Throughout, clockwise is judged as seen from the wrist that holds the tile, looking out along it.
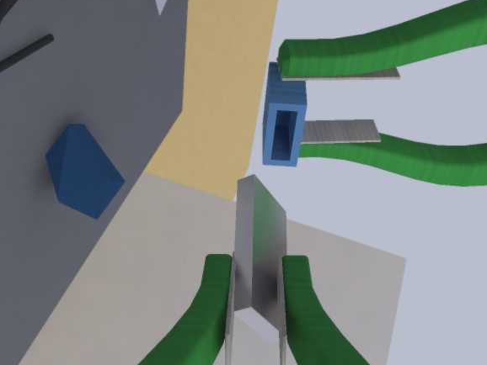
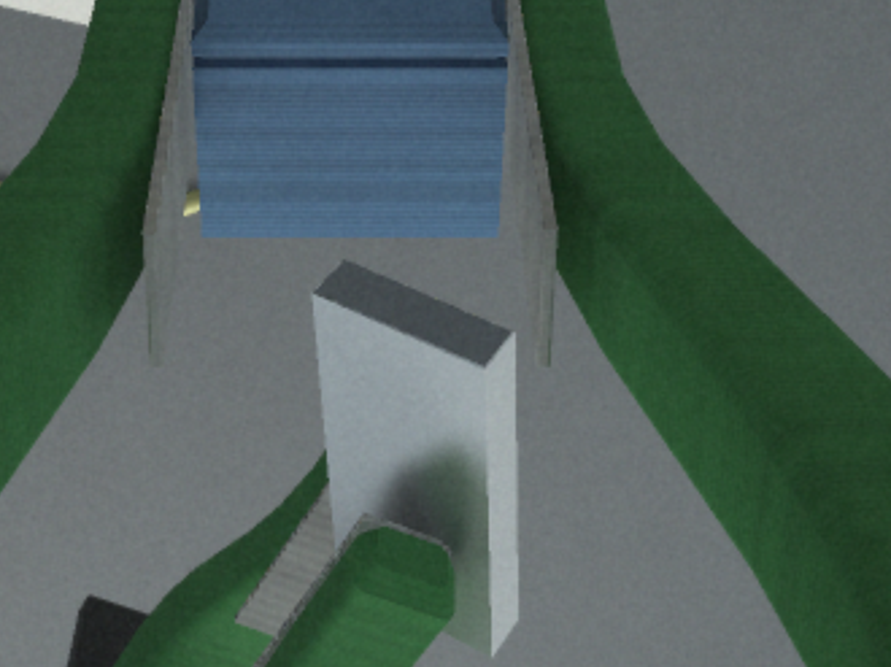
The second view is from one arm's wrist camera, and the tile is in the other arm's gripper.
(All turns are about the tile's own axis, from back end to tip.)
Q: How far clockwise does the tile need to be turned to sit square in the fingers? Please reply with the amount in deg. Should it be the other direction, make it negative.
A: 30

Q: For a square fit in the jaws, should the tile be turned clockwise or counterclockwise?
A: clockwise
